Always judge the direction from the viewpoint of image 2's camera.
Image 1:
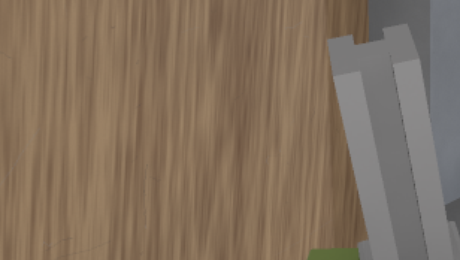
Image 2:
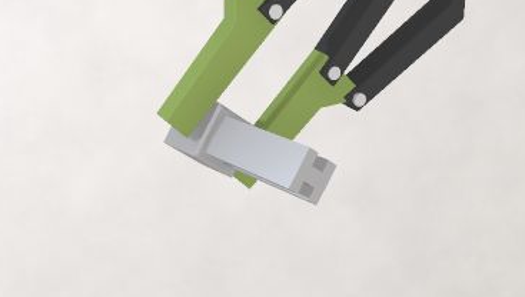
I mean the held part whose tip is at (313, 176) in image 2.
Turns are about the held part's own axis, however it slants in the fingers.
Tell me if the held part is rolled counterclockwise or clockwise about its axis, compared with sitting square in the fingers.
counterclockwise
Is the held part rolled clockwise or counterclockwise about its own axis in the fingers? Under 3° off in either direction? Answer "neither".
counterclockwise
